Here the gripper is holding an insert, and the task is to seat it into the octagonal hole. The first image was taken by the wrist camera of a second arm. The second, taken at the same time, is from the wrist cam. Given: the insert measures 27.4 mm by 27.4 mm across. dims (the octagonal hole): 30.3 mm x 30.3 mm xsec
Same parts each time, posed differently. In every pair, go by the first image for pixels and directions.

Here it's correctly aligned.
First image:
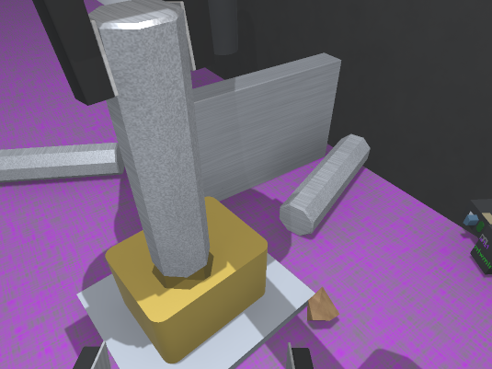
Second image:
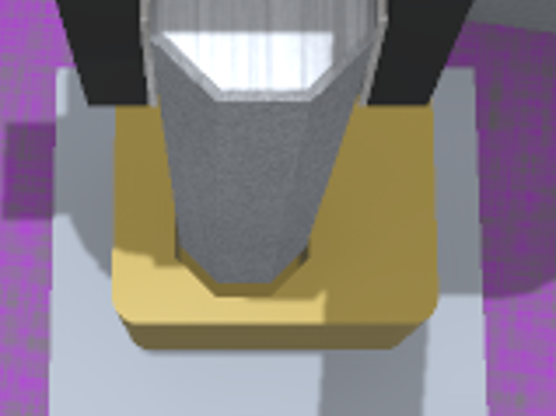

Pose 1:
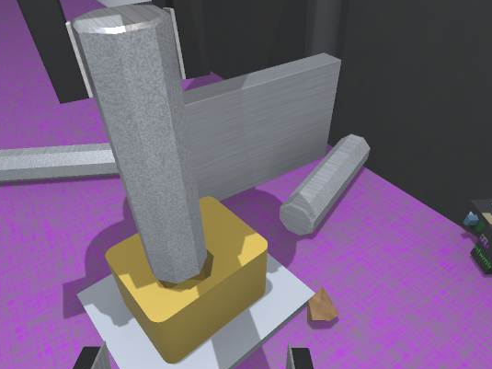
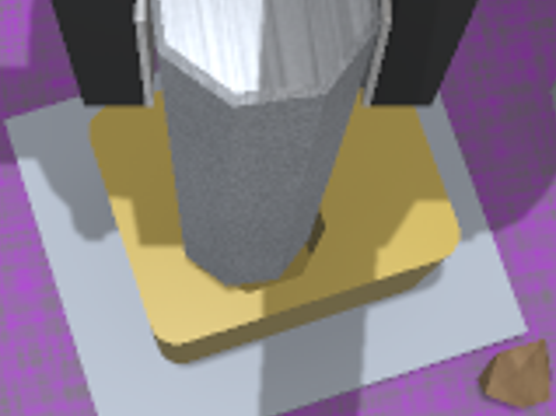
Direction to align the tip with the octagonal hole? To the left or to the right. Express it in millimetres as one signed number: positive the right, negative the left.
+2.3
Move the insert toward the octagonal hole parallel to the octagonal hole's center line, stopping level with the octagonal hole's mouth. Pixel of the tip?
(179, 267)
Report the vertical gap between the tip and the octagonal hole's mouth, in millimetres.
5.8 mm

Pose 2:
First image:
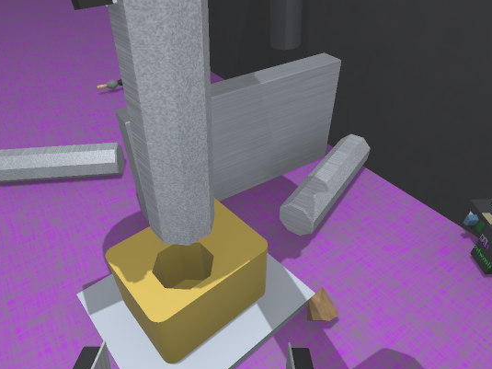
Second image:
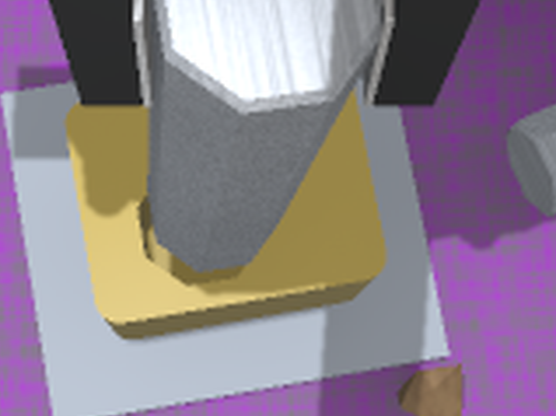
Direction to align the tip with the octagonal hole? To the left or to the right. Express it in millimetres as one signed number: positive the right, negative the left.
-3.4
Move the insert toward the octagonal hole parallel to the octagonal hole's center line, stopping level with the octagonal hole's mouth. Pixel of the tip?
(190, 266)
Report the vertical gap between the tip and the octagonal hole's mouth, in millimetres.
31.0 mm

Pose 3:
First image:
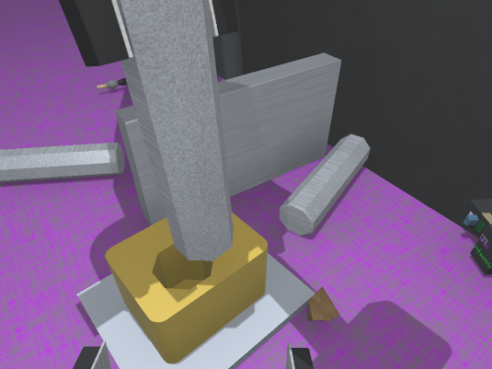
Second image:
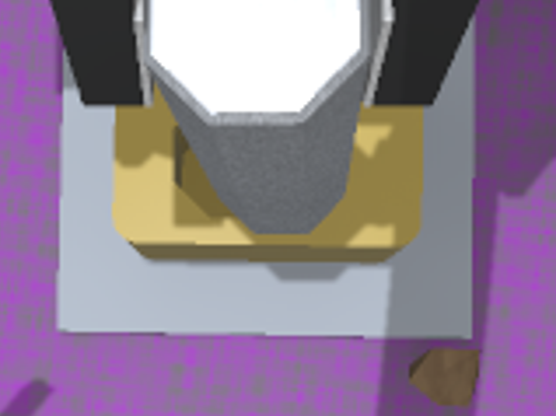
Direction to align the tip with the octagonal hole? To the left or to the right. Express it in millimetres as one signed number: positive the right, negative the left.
-12.6
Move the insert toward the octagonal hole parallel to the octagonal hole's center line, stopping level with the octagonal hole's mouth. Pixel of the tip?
(207, 262)
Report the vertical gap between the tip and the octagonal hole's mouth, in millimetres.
18.0 mm

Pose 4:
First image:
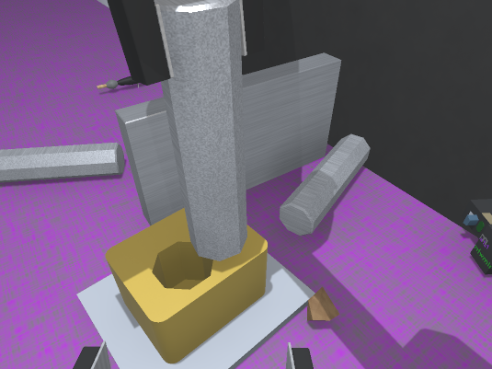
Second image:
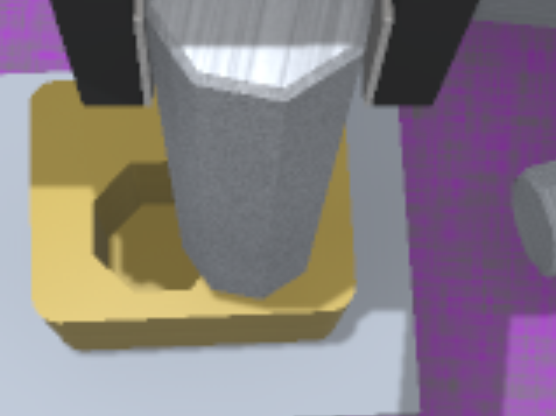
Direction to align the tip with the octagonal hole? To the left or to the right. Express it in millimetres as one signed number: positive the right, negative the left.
-20.0
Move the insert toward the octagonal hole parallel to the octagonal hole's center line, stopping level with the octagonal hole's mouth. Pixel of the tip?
(220, 250)
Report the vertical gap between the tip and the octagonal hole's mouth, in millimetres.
8.0 mm
